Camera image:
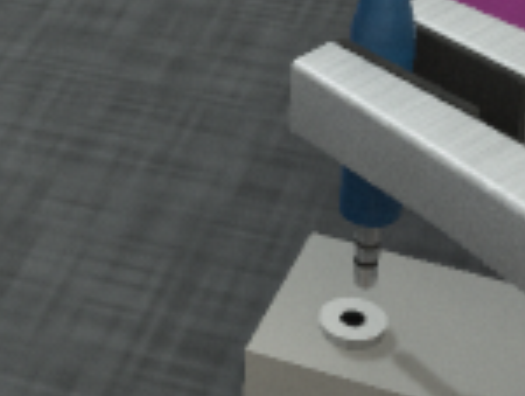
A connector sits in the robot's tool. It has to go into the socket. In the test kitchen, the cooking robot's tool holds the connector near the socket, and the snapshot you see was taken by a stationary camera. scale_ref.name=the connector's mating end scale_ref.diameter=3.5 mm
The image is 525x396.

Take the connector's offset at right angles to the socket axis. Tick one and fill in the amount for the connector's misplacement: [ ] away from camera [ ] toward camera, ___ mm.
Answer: Away from camera, 1.6 mm

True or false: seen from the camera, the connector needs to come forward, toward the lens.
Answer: True

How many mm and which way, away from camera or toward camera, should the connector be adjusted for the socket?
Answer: 1.6 mm toward the camera.

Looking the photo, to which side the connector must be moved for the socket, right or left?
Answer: Left

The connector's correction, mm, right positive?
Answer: -1.3 mm

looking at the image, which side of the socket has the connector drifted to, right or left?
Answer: right
